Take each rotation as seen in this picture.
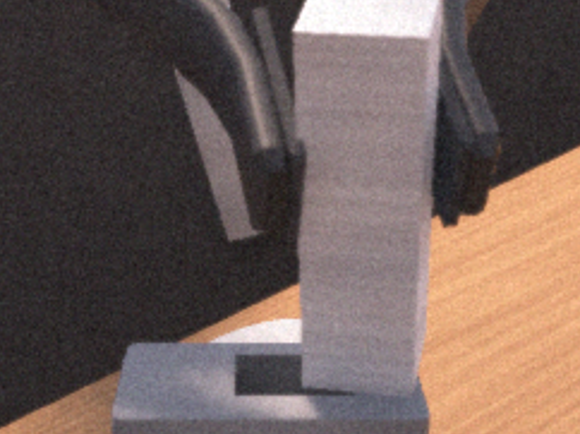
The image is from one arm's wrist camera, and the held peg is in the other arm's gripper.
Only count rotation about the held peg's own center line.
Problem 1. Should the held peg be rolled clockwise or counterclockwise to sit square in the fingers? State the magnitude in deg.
22 deg counterclockwise
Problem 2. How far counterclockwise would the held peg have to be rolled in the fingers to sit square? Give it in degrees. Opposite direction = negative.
22
